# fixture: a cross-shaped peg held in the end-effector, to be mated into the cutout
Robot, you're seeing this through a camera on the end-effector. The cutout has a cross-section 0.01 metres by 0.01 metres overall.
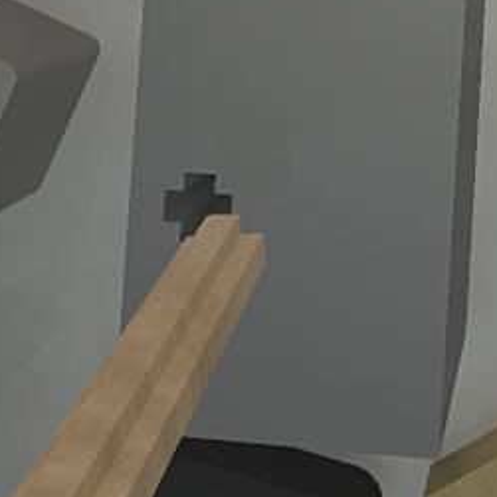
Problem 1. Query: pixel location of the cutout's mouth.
(197, 208)
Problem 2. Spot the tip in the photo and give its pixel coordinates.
(226, 249)
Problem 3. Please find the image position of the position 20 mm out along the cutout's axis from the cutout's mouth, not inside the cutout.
(124, 272)
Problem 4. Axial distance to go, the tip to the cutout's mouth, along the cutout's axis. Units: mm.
15.2 mm
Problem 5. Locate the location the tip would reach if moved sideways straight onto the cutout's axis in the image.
(144, 254)
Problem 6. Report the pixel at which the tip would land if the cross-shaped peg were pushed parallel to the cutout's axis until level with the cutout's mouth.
(269, 203)
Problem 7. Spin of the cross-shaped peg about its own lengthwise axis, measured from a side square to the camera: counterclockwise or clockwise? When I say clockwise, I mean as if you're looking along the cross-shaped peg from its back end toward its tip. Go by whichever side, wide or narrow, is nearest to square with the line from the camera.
counterclockwise
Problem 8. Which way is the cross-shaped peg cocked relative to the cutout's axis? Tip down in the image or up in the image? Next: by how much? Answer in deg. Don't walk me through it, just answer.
10° up
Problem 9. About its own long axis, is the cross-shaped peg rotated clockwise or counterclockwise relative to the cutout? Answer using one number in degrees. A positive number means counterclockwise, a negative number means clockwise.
+5
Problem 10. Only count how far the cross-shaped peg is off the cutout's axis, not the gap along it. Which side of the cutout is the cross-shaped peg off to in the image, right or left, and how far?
Right, 10.6 mm
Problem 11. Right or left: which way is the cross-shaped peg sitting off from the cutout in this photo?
right
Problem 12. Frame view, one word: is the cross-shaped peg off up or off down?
up
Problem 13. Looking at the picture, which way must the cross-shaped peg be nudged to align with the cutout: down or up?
Down
